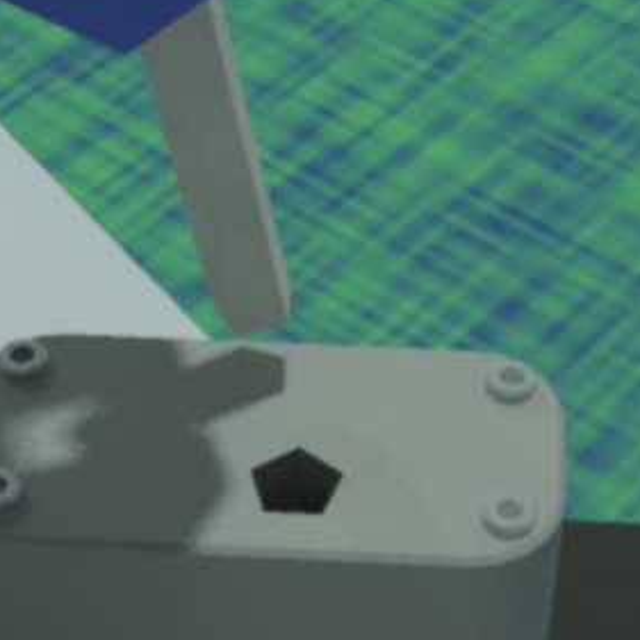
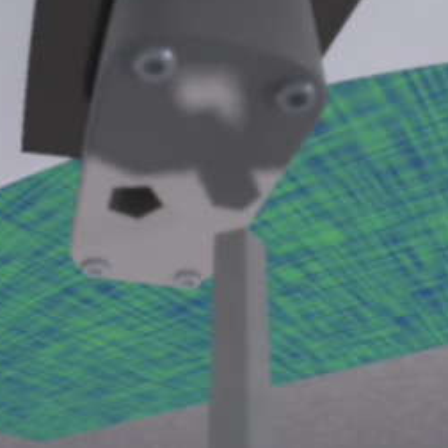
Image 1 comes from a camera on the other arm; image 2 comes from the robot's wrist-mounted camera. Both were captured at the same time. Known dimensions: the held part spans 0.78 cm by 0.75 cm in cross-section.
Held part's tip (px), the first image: [255, 307]
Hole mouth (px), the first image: [295, 483]
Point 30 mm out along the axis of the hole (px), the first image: [292, 248]
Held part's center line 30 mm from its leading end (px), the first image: [193, 74]
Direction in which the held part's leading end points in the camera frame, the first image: [0.15, 0.56, 0.81]
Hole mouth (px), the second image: [134, 201]
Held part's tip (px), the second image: [237, 245]
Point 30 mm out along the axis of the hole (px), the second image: [124, 383]
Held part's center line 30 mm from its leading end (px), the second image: [237, 431]
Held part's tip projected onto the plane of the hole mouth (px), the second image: [235, 199]
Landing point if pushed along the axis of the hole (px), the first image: [257, 370]
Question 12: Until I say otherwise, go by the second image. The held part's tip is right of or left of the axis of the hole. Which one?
Right
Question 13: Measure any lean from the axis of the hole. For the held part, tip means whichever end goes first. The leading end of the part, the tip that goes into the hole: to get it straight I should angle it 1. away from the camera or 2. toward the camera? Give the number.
2
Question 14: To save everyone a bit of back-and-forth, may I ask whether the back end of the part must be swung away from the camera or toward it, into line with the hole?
Away
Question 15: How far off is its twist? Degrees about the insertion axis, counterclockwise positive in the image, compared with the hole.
+20
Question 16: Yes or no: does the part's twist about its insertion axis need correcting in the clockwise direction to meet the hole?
Yes
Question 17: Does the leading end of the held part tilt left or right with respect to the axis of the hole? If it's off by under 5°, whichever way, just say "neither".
neither
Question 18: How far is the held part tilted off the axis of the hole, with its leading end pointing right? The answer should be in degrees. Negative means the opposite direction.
3
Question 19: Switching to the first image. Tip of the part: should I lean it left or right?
Left.
